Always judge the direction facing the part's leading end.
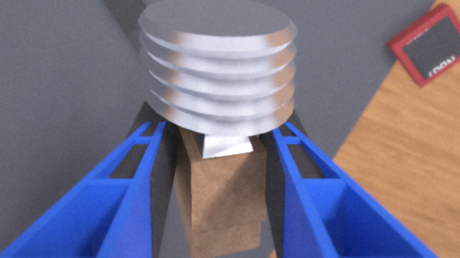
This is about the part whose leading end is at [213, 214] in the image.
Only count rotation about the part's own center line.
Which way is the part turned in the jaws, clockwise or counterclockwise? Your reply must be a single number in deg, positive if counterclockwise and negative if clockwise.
-15

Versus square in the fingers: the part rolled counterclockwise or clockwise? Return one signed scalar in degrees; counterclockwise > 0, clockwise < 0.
-15
